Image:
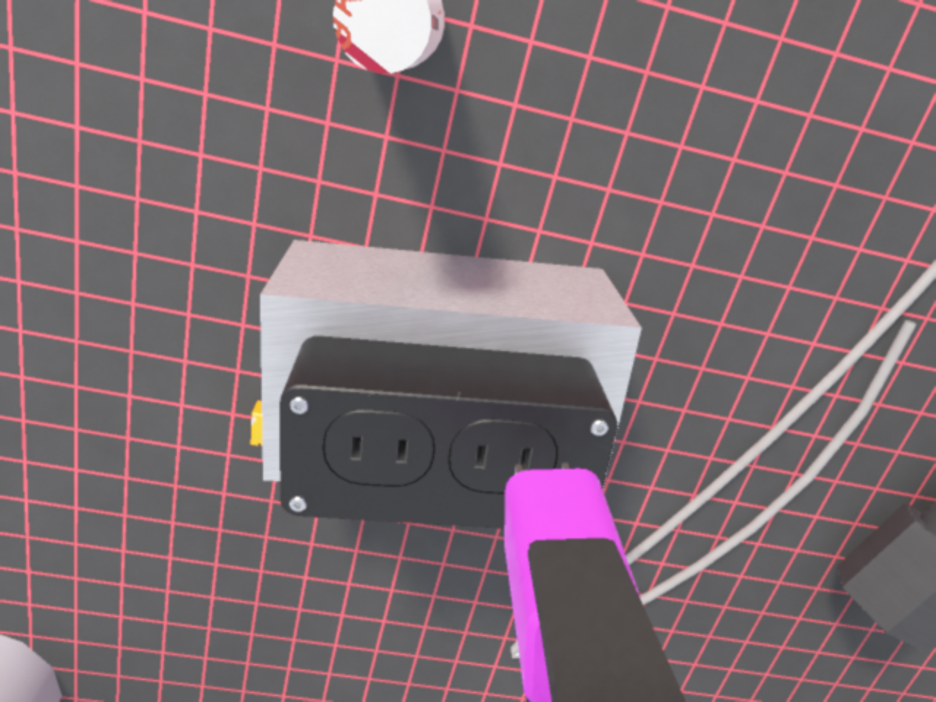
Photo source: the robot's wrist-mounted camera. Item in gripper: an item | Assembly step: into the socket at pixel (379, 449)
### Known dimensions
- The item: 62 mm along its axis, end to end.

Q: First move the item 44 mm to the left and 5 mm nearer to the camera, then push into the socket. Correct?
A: Not yet. Roll the item 7° clockwise, as seen from its rear end. Then make that move, and guide it straight in.
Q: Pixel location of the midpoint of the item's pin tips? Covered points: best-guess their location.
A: (541, 472)
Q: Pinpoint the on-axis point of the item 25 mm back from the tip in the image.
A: (555, 534)
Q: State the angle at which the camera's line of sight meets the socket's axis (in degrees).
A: 34°
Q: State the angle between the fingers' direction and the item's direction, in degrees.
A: 0°
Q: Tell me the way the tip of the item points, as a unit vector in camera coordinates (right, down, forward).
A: [-0.04, -0.43, 0.90]
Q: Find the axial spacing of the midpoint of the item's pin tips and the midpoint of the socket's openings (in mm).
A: 9 mm
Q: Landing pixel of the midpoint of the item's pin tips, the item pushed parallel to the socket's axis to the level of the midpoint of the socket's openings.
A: (536, 454)
